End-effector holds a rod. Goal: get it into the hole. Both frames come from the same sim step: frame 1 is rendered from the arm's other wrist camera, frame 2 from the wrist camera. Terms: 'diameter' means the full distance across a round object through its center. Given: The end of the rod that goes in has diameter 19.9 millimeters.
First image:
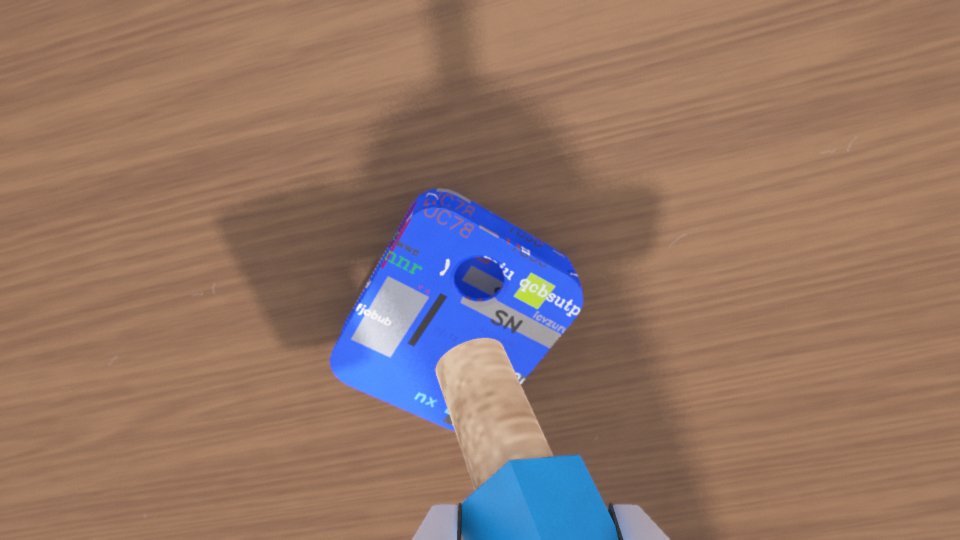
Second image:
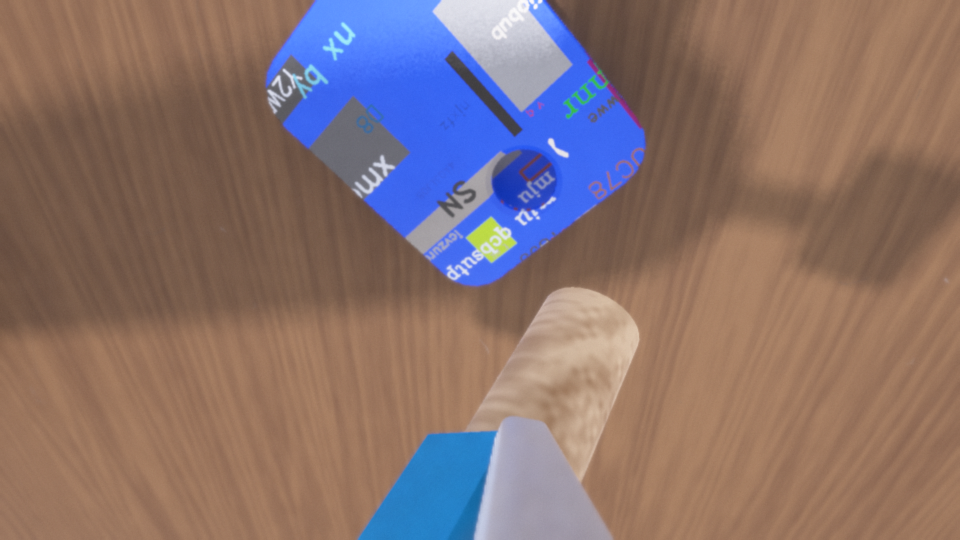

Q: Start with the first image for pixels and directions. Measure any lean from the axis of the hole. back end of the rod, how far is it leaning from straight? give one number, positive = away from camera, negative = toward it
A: +19°
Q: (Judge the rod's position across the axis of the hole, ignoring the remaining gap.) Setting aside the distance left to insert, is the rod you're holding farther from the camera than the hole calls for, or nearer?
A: Nearer
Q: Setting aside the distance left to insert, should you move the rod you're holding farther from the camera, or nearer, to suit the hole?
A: Farther
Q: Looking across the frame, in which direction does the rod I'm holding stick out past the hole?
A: To the left.
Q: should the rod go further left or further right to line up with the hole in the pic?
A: further right
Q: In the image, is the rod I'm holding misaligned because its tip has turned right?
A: No
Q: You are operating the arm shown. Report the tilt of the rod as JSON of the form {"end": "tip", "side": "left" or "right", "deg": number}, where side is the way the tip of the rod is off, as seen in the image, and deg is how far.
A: {"end": "tip", "side": "left", "deg": 20}
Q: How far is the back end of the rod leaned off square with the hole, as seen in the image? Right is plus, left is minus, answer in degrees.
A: 20°
